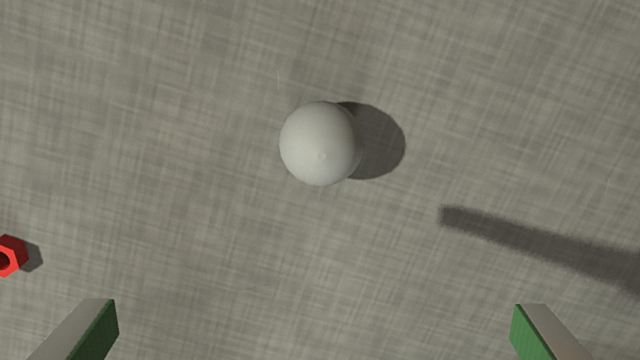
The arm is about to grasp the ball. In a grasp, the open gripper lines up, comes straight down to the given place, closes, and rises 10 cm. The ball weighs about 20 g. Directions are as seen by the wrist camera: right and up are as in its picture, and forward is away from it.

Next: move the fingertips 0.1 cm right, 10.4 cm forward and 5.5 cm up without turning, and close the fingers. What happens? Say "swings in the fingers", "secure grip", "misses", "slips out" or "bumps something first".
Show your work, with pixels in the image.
Open fingertips: (216, 132) and (424, 135)
Their height above the table: 2.2 cm
Way in: clear.
The fingers overlap it by 1.8 cm from their tips.
Width at the pads: 3.9 cm
Once gripped, the pads press on it about 10° from head-on.
Weight: about 20 g
Center of mass: (321, 143), 0.5 cm horizontally from the middle of where it's gripped
The pads can hold that.
Answer: secure grip

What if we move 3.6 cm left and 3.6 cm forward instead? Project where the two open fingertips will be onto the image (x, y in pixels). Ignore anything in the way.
(54, 283) and (355, 287)
